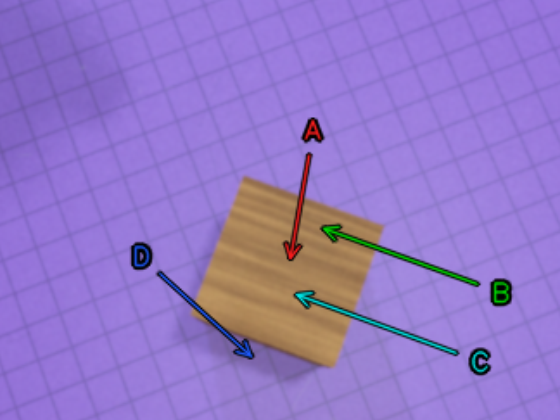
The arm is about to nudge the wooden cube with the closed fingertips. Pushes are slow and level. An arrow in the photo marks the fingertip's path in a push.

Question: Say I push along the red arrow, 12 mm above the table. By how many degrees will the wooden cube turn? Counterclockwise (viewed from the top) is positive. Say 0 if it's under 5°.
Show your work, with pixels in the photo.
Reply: The push goes from (309, 155) to (290, 258).
In the photo, it goes mostly down.
The center of mass is at (285, 279). Projected to the push's height, it's at (284, 284).
The push's line passes through the center of mass.
Pushing down, through the center of mass, slides it with almost no turn.
Answer: 0
